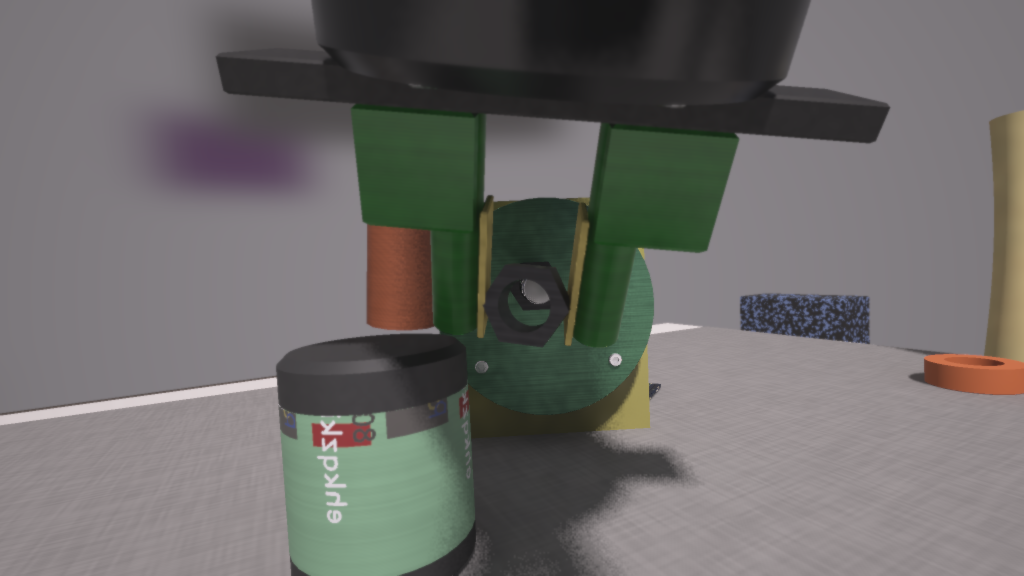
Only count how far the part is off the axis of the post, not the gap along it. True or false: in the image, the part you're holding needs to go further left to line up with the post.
False

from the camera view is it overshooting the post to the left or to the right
to the left

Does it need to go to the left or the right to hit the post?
right

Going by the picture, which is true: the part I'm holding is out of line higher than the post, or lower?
lower

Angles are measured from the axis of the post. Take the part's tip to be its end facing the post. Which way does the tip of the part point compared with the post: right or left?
Right

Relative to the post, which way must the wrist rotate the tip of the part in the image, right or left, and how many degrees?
Left, 15 degrees

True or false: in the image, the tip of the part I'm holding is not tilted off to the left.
True
